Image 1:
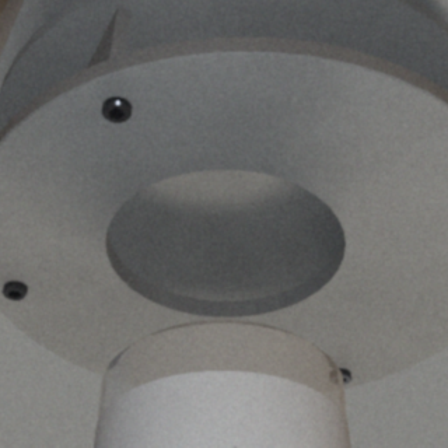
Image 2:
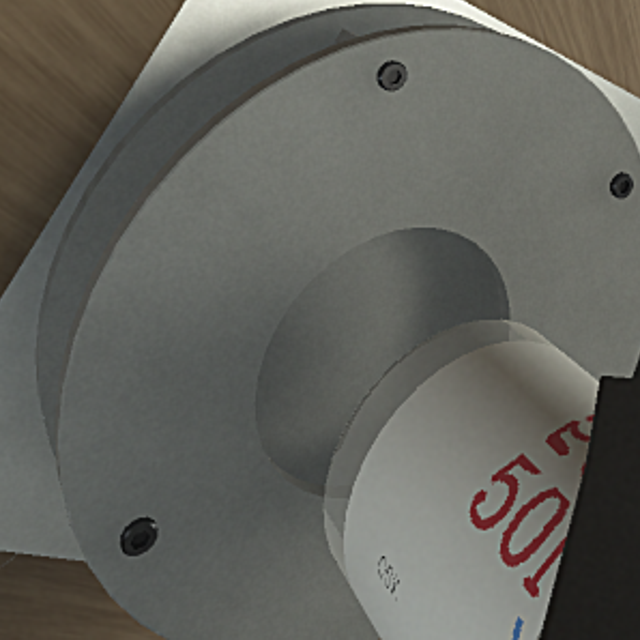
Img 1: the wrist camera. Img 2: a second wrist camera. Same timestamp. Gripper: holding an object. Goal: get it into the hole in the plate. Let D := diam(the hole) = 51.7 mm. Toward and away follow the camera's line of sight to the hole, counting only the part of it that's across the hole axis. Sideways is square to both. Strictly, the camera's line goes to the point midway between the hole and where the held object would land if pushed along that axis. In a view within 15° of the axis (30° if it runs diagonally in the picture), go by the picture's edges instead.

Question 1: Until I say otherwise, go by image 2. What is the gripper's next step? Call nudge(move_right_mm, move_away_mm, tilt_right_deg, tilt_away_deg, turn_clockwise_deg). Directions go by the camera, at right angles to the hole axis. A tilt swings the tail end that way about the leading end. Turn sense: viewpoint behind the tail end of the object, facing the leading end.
nudge(2.2, 1.7, 0, 1, 0)
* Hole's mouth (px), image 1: (225, 249)
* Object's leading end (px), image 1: (222, 381)
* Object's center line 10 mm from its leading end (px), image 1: (222, 434)
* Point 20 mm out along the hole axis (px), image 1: (224, 333)
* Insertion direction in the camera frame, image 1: [0.00, -0.64, 0.77]
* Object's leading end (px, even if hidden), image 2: (452, 449)
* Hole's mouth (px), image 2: (392, 360)
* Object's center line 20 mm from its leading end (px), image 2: (510, 516)
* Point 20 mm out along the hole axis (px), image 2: (437, 410)
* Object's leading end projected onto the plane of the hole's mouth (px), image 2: (378, 364)
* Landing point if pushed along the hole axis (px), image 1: (224, 241)
